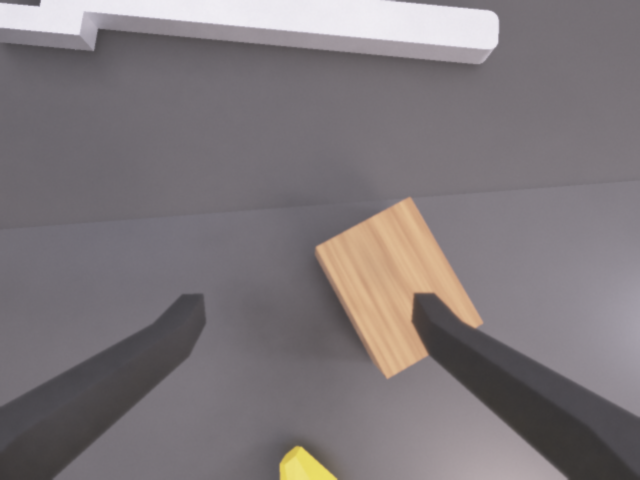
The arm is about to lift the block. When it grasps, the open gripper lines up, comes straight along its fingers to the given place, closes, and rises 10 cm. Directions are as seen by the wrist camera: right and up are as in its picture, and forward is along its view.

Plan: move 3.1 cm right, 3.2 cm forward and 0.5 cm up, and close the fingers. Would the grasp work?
Yes.

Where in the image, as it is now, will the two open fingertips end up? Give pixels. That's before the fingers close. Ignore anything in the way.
(306, 282) and (469, 281)

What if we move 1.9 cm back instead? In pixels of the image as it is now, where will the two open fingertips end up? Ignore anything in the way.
(183, 321) and (429, 319)

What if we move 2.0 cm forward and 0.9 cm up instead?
(221, 274) and (399, 273)

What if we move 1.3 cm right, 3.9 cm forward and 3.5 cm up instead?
(263, 209) and (420, 209)
